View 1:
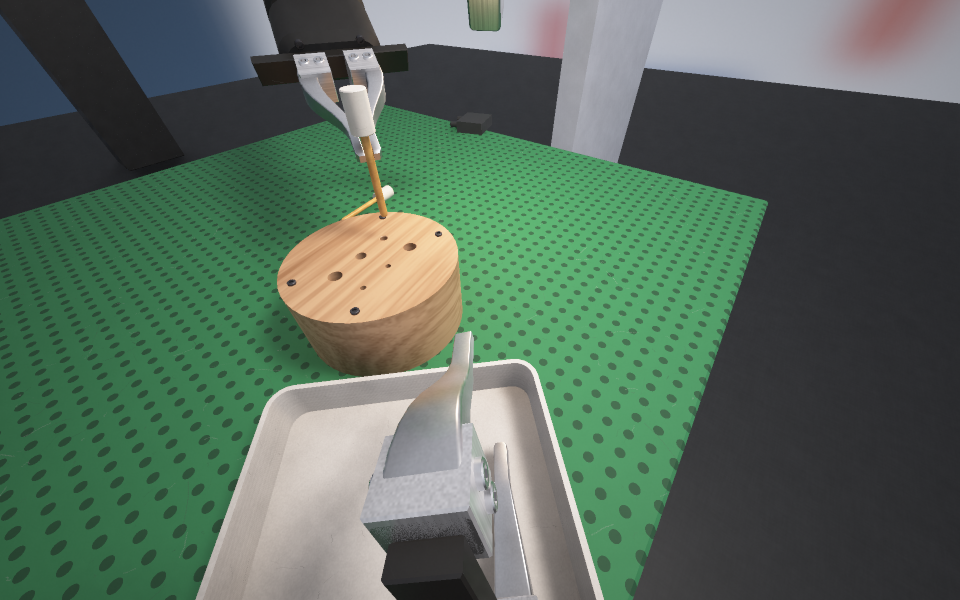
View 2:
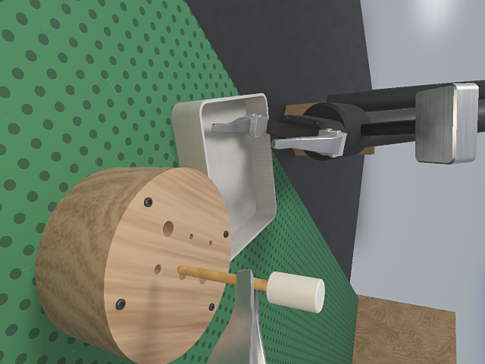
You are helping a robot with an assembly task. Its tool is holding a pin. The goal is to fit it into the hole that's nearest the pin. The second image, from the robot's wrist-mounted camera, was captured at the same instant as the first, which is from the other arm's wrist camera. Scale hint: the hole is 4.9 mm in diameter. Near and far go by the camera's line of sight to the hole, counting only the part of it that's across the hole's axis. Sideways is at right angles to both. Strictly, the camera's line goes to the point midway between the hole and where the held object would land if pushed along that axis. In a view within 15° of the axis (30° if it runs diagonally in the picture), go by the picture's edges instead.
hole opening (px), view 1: (383, 238)
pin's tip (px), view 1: (384, 216)
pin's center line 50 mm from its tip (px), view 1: (362, 130)
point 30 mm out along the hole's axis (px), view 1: (372, 195)
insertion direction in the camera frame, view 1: [0.02, 0.70, 0.71]
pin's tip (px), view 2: (178, 268)
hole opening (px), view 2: (158, 269)
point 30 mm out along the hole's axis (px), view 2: (207, 279)
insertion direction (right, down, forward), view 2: [-0.88, -0.03, 0.48]
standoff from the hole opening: 14.8 mm
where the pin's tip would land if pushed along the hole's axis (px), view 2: (155, 264)
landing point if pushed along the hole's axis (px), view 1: (389, 236)
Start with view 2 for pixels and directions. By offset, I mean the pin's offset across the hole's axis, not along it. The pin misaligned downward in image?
No
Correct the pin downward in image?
Yes
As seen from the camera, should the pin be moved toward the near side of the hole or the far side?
far
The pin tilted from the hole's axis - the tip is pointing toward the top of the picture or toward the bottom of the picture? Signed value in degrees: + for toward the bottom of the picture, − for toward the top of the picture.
0
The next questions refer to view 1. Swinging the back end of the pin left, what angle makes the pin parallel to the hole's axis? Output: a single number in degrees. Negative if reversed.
0
